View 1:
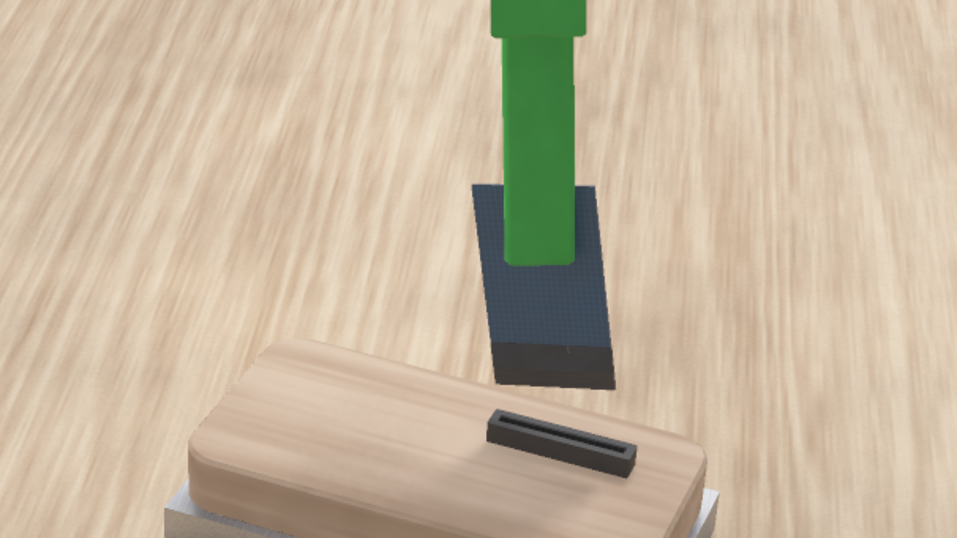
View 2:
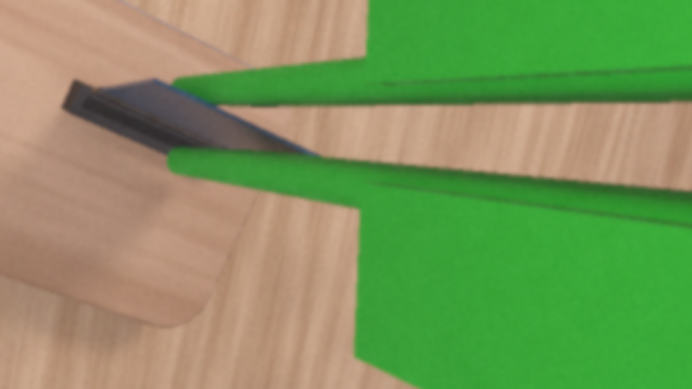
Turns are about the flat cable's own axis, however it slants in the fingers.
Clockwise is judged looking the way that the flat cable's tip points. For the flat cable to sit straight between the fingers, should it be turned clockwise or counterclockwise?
counterclockwise
